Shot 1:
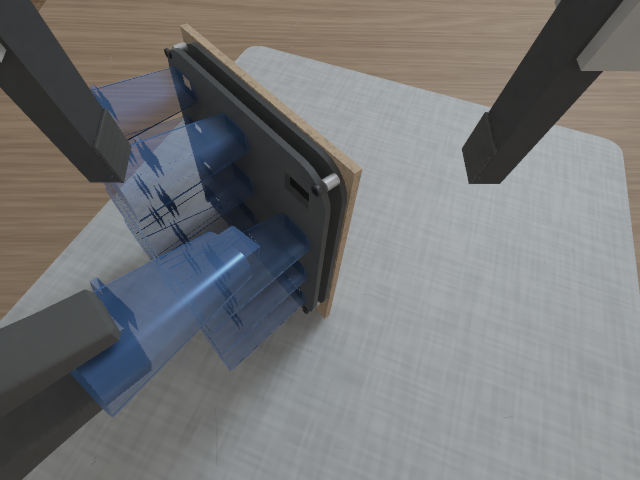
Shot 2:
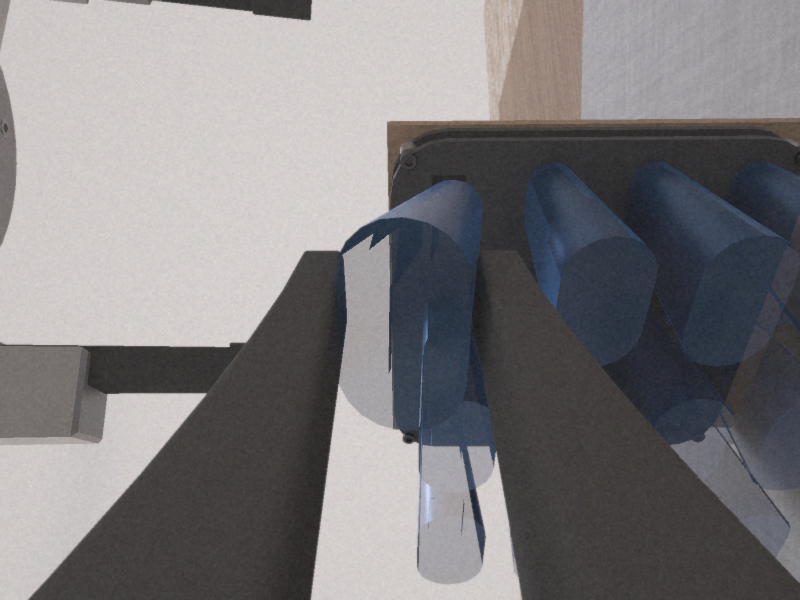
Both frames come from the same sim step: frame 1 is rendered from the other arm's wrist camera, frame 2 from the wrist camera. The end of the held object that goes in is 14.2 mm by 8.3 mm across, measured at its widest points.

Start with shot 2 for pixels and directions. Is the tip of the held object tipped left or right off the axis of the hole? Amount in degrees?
9 deg right
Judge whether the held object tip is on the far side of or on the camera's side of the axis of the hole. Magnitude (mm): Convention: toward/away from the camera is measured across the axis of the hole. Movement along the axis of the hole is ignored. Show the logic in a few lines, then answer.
Shot 2: tip at (456, 220), hole at (448, 200)
Shot 1: tip at (245, 242), hole at (296, 190)
Let g be the gap along the axis, d the offset away from shot 2's camera, and s the offset to the right in shot 2
s ≈ 1.1 mm
In shot 2 it looks 5.0 mm out along the axis: 0.41 g + 0.91 d - 0.01 s = 5.0
In shot 1 it looks 26.4 mm out along the axis: 0.91 g + 0.3 d + 0.3 s = 26.4
Solving: g = 31.5 mm, d = -8.7 mm
Final answer: 8.7 mm to the camera's side
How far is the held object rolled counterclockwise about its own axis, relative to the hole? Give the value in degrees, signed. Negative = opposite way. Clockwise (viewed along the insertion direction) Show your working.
Across its tip, its midline runs from (440, 219) to (472, 221)
Matched to the hole, that would run from (440, 219) to (472, 221)
So it's rolled about 0°
Final answer: 0
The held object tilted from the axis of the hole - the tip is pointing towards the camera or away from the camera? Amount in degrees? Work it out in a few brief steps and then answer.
Tip at (456, 220)
50 mm back along its center line: (420, 292)
If it were straight, that would be at (478, 343)
The difference has a component of 53.1 px towards the camera
At about 4.64 px/mm, that's 53.1 / 4.64 = 11.4 mm
Its back end leans asin(11.4 / 50) = 13° that way, so its tip points away from the camera
Final answer: 13 deg away
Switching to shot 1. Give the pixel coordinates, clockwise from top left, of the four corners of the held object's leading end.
(233, 225), (260, 245), (258, 259), (232, 239)
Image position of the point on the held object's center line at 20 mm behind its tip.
(205, 272)
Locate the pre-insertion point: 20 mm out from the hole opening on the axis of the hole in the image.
(257, 213)
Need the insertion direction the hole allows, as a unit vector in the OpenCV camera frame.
[0.76, -0.51, 0.40]
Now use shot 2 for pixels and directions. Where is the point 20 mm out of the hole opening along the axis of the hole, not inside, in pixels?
(453, 230)
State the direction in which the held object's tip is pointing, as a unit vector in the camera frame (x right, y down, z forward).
[0.21, -0.37, 0.90]
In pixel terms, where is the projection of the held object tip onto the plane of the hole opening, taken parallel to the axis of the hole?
(447, 172)
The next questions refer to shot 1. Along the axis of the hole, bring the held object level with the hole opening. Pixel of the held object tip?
(310, 202)
